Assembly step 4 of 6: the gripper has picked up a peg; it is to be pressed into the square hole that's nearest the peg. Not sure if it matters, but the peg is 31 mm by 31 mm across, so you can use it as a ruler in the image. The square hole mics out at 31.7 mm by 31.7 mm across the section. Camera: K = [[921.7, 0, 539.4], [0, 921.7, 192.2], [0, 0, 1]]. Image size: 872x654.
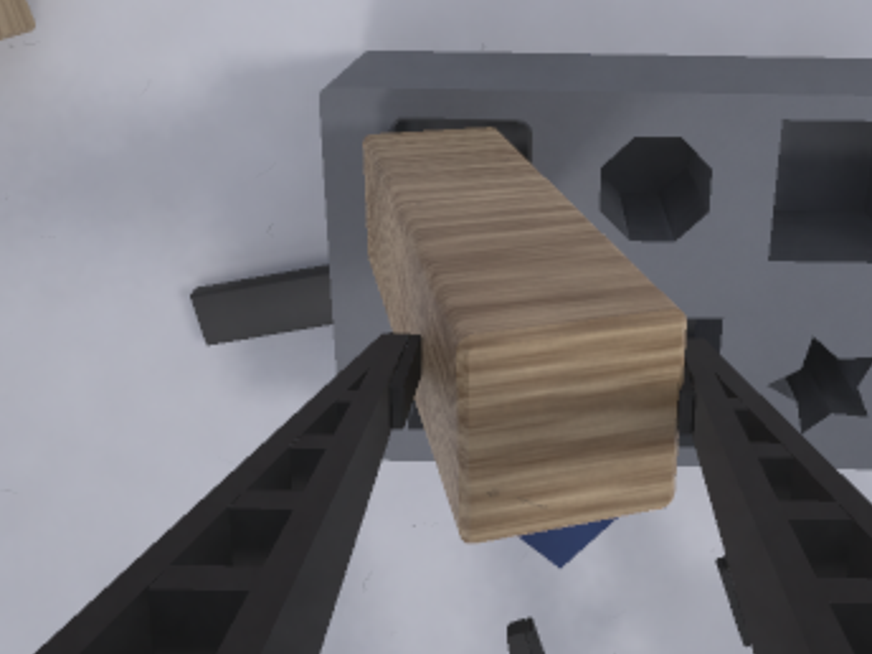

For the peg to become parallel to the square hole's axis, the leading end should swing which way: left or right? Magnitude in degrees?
16° right

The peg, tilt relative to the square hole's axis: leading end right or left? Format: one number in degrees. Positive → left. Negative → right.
16

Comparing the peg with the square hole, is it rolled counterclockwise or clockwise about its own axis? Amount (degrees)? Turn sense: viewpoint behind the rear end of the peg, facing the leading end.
0°
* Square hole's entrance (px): (461, 186)
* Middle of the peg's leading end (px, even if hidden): (432, 194)
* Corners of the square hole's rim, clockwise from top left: (392, 120), (528, 123), (527, 249), (397, 247)
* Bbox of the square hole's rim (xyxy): [392, 120, 528, 249]
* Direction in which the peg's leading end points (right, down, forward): [-0.29, -0.30, 0.91]
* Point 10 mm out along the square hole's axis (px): (457, 200)
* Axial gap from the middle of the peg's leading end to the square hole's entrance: 6.3 mm
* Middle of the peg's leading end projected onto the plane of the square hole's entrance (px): (435, 185)
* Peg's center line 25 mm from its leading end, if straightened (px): (417, 232)
